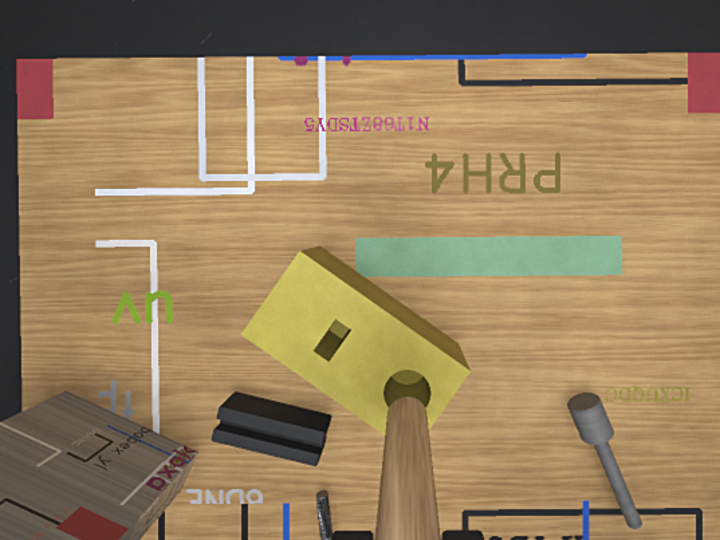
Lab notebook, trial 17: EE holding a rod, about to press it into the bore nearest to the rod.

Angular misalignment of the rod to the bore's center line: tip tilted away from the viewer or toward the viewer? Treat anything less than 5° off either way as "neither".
neither

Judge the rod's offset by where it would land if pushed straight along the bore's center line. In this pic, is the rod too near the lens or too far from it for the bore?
Too far

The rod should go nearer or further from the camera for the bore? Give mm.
Nearer, 6.9 mm.

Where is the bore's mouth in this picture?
[407, 393]

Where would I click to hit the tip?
[407, 416]

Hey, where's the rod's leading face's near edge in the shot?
[407, 396]

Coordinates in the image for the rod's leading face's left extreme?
[387, 416]

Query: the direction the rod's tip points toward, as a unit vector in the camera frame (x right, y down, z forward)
[0.00, -0.01, 1.00]

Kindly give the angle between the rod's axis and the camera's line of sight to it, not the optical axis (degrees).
27

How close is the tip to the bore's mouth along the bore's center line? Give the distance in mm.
4.6 mm

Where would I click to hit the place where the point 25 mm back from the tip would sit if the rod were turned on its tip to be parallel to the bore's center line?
[407, 456]

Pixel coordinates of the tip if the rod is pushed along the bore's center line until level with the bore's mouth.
[407, 410]
